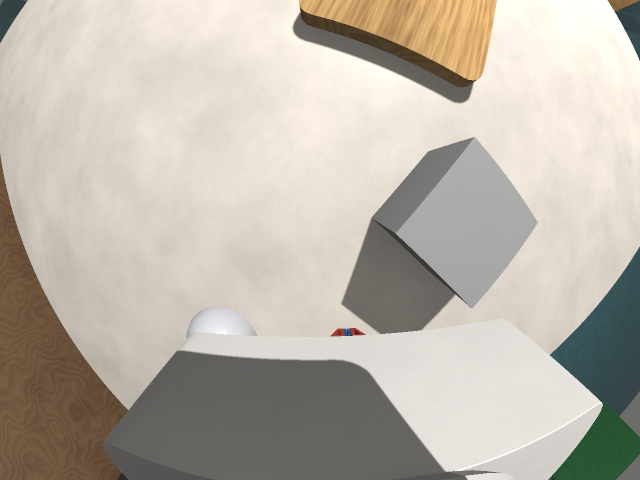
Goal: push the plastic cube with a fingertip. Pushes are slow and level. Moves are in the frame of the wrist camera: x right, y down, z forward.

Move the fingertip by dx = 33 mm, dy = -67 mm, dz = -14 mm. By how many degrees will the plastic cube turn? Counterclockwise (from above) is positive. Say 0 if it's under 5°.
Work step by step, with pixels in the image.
The push goes from (346, 333) to (418, 203).
In the image, it goes mostly up.
The center of mass is at (451, 219).
The push's line passes left of the center of mass.
Pushing up, left of the center of mass, turns it clockwise.
Answer: -32

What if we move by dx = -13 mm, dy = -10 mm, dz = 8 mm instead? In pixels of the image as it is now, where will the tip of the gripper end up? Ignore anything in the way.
(322, 311)

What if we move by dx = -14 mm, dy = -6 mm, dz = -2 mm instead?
(319, 324)

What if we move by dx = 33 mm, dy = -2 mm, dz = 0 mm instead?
(406, 326)

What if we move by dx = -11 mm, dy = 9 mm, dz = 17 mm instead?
(324, 338)

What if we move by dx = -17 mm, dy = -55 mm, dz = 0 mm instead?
(313, 228)
